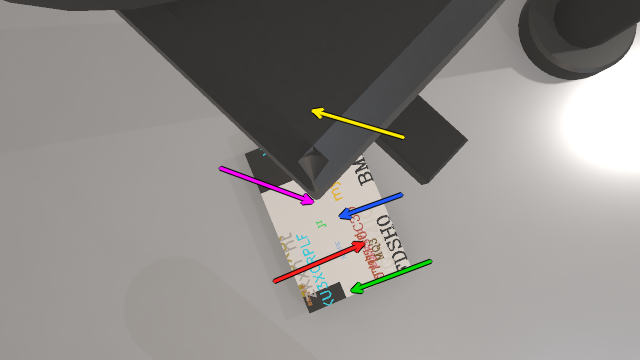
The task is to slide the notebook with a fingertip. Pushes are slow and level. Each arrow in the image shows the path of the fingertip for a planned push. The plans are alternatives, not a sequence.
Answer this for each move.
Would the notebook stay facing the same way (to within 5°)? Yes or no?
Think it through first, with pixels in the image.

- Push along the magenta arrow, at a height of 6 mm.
Center of mass: [327, 211]
Path: [220, 168] to [311, 201]
Looking along the push, its line passes 3 mm left of the center of mass.
The fingertip meets that side 43° from head-on, so it slides along it, and the force ends up left of the center of mass.
That turns it clockwise.
Answer: No

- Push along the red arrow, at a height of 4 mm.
Center of mass: [327, 211]
Path: [274, 281] to [362, 244]
Looking along the push, its line passes 36 mm right of the center of mass.
Pushing on the right turns it counterclockwise.
Answer: No

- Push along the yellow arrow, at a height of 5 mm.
Center of mass: [327, 211]
Path: [403, 137] to [313, 110]
Looking along the push, its line passes 78 mm right of the center of mass.
Pushing on the right turns it counterclockwise.
Answer: No
